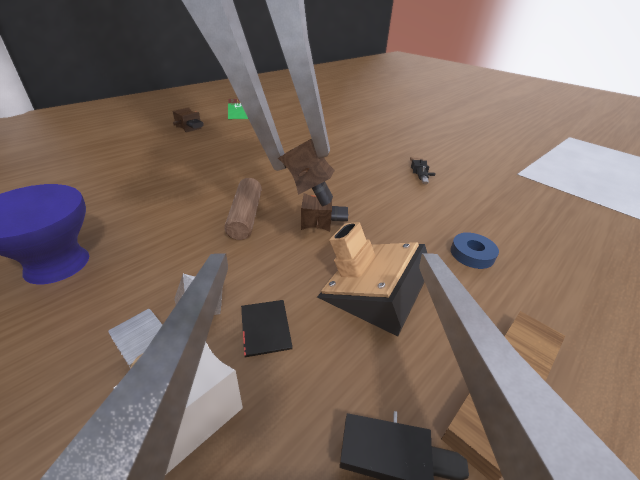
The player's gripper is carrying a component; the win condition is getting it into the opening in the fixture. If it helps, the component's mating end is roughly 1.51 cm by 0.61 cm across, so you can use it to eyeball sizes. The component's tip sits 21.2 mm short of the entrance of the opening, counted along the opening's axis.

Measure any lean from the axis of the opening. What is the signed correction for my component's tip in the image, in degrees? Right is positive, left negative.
-6.9°
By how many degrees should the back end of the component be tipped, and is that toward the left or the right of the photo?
6.9°, toward the right.
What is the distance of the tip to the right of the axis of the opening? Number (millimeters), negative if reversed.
-3
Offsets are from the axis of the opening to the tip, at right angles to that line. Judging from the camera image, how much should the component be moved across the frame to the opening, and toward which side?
3 mm toward the right
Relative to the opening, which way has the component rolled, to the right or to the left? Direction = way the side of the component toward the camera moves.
right
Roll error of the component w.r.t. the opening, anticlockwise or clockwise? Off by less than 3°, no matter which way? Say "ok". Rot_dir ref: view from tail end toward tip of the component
anticlockwise
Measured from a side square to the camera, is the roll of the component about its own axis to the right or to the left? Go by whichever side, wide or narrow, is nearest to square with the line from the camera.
left
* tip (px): [327, 201]
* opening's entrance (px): [344, 230]
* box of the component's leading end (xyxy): [321, 196, 332, 206]
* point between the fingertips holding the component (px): [303, 162]
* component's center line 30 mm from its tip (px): [301, 153]
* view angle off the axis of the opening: 67.7°
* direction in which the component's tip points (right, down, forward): [0.47, 0.84, 0.26]
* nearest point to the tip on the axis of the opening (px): [332, 198]
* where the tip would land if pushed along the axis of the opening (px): [340, 233]
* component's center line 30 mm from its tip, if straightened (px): [307, 151]
